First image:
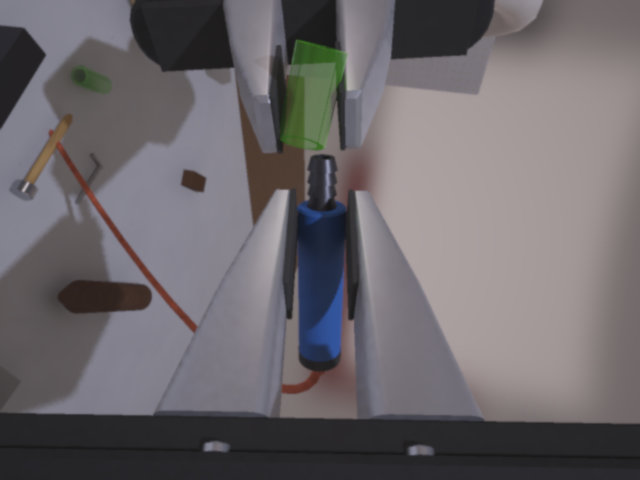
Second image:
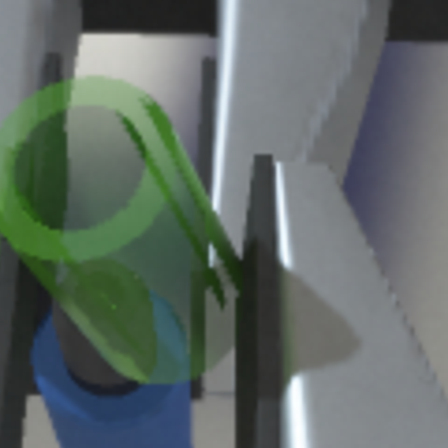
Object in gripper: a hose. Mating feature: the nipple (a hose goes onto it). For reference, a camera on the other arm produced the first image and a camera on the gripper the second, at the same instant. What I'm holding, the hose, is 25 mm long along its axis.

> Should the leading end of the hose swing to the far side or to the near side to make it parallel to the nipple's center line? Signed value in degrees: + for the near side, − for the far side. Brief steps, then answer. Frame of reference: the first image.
If it were straight, the hose would be seen about 78° from end-on
It's seen about 76° from end-on
Its back end leans 78 - 76 = 2° to the near side, so its leading end points to the far side
=> +2
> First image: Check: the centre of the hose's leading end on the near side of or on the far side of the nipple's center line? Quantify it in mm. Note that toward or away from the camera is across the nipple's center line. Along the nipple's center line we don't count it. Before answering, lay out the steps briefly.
The first image: leading end at (301, 142), nipple at (322, 157)
The second image: leading end at (169, 306), nipple at (99, 296)
Let g be the gap along the axis, d the offset away from the first image's camera, and s the offset to the right in the first image
s ≈ -6.0 mm
In the first image it looks 3.9 mm out along the axis: 0.97 g + 0.25 d + 0.01 s = 3.9
In the second image it looks -1.8 mm out along the axis: 0.36 g - 0.91 d + 0.2 s = -1.8
Solving: g = 3.6 mm, d = 2.1 mm
=> Far side, 2.1 mm
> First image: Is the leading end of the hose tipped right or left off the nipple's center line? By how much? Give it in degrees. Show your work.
Leading end at (301, 142)
20 mm back along its center line: (317, 67)
If it were straight, that would be at (301, 65)
The difference has a component of 16.6 px right
At about 3.85 px/mm, that's 16.6 / 3.85 = 4.3 mm
Its back end leans asin(4.3 / 20) = 12° that way, so its leading end points left
=> Left, 12°
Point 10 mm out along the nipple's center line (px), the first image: (323, 120)
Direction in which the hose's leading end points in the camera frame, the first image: [-0.23, 0.87, 0.44]
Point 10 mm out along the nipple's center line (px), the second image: (90, 250)
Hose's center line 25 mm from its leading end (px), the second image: (78, 167)
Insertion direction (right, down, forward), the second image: [0.02, 0.31, 0.95]
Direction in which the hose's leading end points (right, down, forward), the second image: [0.23, 0.33, 0.92]
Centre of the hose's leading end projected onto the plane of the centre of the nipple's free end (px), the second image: (170, 320)
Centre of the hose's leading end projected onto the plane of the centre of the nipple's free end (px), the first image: (301, 155)
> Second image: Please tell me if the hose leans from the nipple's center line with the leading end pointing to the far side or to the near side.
Near side
